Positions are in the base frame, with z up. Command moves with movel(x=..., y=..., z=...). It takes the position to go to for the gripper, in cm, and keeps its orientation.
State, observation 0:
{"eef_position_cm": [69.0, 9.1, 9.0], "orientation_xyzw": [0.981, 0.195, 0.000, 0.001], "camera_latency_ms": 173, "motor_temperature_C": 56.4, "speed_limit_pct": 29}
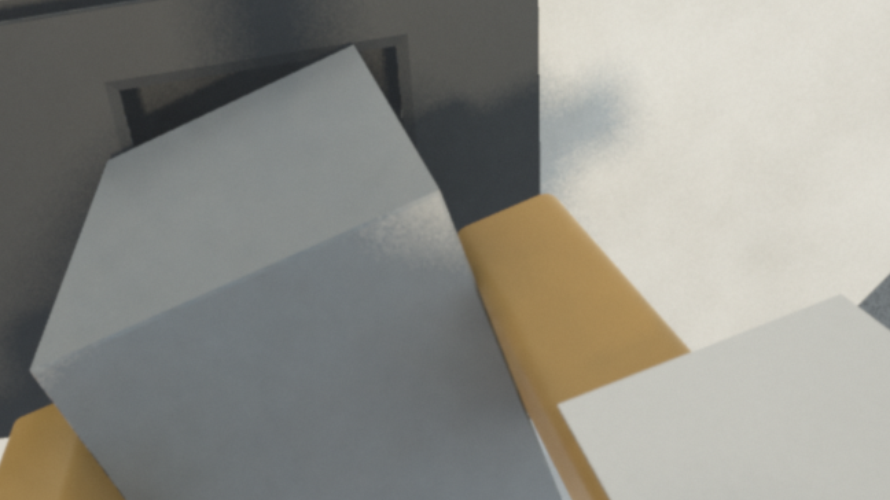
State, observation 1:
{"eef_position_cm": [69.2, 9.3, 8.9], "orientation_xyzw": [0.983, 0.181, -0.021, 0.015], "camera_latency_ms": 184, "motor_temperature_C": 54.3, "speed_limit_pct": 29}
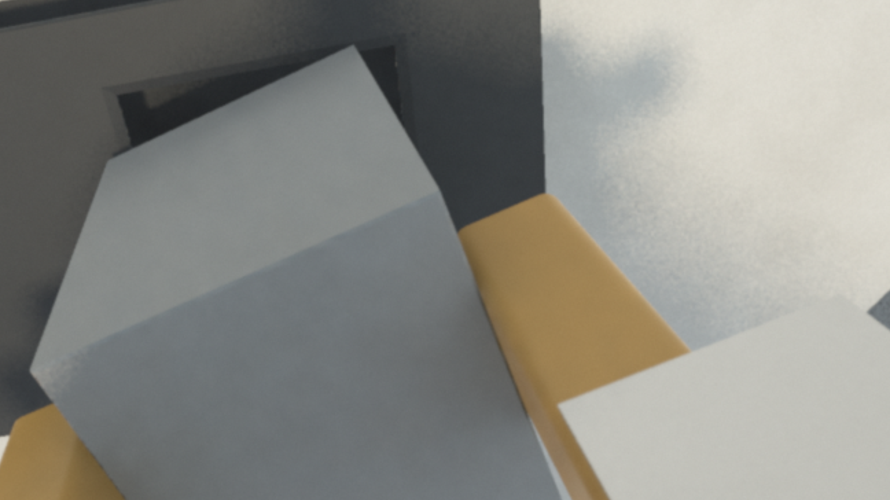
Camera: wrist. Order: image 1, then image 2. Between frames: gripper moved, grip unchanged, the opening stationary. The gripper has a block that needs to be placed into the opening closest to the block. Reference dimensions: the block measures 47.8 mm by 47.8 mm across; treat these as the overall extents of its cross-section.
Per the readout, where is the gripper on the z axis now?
8.9

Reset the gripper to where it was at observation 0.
movel(x=69.0, y=9.1, z=9.0)
